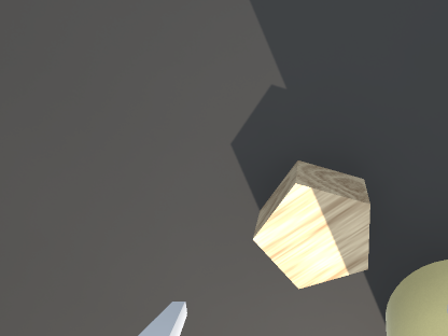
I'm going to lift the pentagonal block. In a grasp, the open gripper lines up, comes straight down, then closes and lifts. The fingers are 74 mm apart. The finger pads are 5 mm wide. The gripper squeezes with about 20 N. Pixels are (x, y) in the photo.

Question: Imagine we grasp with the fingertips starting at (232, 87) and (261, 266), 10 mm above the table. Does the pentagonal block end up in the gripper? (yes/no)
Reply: no
